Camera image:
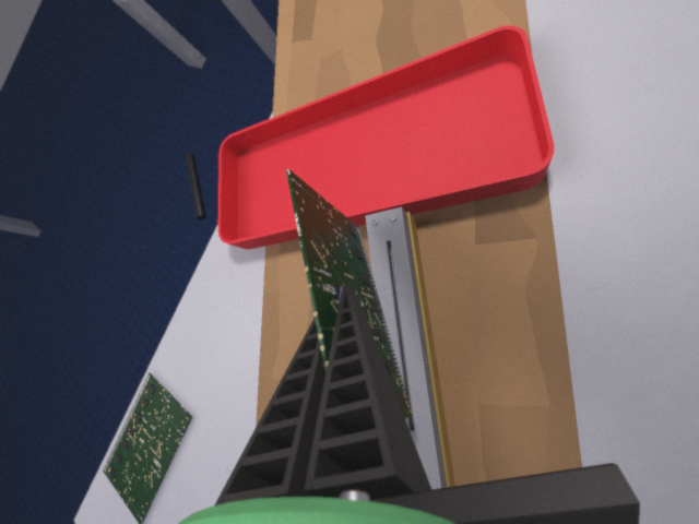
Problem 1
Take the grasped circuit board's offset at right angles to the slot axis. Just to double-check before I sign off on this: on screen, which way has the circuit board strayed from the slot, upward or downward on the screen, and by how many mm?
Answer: Upward, 10 mm
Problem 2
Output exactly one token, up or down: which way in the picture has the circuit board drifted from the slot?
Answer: up
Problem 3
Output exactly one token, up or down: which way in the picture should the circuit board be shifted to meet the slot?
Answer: down
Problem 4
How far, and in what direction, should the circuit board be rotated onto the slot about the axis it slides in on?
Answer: 11 degrees clockwise
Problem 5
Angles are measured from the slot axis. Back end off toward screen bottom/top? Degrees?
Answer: Toward screen top, 5°
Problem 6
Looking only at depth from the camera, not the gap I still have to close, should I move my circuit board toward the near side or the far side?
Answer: Toward the near side.
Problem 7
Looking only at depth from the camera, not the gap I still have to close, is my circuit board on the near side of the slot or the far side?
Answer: It's on the far side.
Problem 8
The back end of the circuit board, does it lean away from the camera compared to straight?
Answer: Yes
